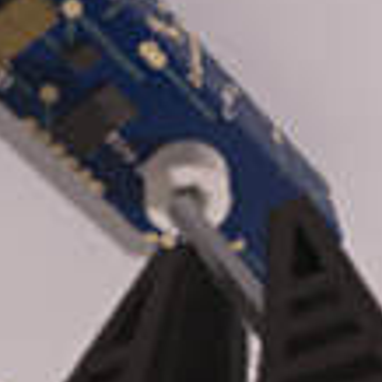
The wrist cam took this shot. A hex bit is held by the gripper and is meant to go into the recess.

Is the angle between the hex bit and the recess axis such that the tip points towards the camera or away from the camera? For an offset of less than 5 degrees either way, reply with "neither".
neither
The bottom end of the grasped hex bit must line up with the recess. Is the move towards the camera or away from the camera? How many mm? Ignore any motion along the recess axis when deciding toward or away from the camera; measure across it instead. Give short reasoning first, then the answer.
Tip at (180, 208), recess at (187, 201)
Gap along the axis ≈ 2.1 mm
Pushed straight in, it lands at (179, 199)
Its miss has a component of 2.4 px towards the camera
Scale that way ≈ 6.46 px/mm
Offset = 2.4 / 6.46 = 0.4 mm
=> 0.4 mm away
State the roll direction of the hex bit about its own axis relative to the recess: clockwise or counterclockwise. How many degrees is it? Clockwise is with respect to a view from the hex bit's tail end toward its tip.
Can't tell exactly from this view: probably between 32 degrees clockwise and 3 degrees clockwise. I'd look again from closer, or from another side.
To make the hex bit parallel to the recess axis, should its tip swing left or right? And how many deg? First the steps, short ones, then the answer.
Tip at (180, 208)
20 mm back along its center line: (244, 291)
If it were straight, that would be at (184, 307)
The difference has a component of 60.6 px right
At about 8.88 px/mm, that's 60.6 / 8.88 = 6.8 mm
Its tail end leans asin(6.8 / 20) = 20° that way, so its tip points left
=> 20 degrees right
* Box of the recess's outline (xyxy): [168, 186, 206, 217]
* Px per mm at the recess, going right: 7.7
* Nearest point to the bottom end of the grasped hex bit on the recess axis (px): (188, 210)
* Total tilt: 20 degrees
